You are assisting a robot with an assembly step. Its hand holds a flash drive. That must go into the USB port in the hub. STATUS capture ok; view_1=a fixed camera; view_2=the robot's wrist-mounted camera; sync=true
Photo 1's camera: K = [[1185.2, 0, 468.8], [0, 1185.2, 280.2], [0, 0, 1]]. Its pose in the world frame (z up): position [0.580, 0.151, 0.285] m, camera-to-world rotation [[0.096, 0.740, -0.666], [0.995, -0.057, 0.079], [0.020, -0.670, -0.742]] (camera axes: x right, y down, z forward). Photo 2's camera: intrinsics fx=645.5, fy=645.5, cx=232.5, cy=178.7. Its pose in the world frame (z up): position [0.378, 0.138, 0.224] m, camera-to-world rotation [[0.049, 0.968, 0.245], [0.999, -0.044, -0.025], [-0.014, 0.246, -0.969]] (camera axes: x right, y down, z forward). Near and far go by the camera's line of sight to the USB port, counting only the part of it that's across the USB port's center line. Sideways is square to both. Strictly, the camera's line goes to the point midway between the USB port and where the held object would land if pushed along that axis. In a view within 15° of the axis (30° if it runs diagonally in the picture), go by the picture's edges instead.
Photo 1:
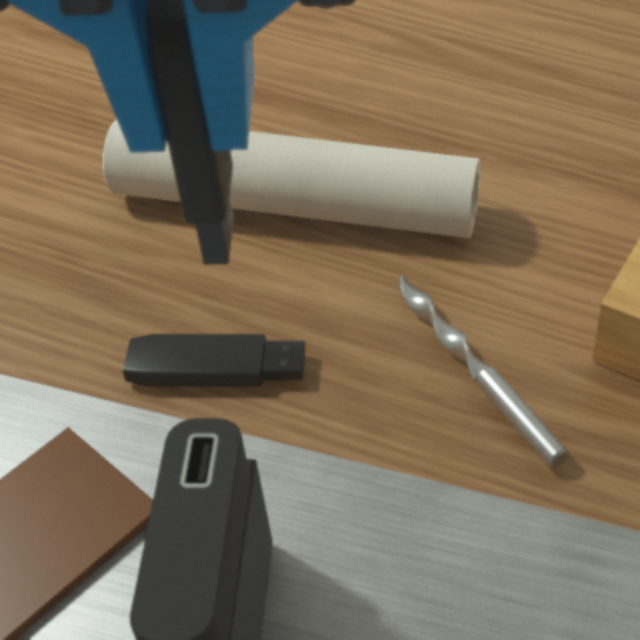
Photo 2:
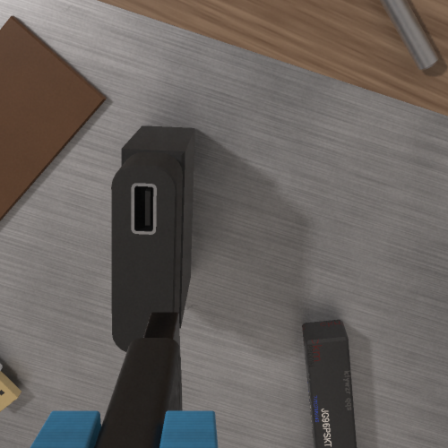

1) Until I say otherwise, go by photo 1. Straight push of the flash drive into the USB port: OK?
Not yet. Roll the flash drive 3° clockwise, as seen from its rear end. Move the flash drive 13.3 mm left and 4.8 mm away from the camera. Then slide it straight in.
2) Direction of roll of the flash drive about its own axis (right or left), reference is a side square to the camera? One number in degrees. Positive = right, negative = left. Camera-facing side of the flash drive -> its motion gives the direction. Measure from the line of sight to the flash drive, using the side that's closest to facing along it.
-12
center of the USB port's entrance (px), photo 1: (199, 460)
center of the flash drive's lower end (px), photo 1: (219, 241)
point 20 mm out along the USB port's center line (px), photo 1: (185, 407)
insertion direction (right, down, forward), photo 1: [-0.02, 0.67, 0.74]
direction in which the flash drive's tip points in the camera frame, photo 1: [-0.02, 0.67, 0.74]
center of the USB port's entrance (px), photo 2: (143, 209)
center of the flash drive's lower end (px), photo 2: (166, 346)
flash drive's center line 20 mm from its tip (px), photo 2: (148, 422)
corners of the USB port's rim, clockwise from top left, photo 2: (134, 185), (153, 186), (153, 231), (134, 230)
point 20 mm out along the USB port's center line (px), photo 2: (131, 233)
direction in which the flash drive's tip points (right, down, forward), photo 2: [0.01, -0.25, 0.97]
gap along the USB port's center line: 71.6 mm
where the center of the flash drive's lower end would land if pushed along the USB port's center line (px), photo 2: (196, 213)
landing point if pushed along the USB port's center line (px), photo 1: (262, 462)
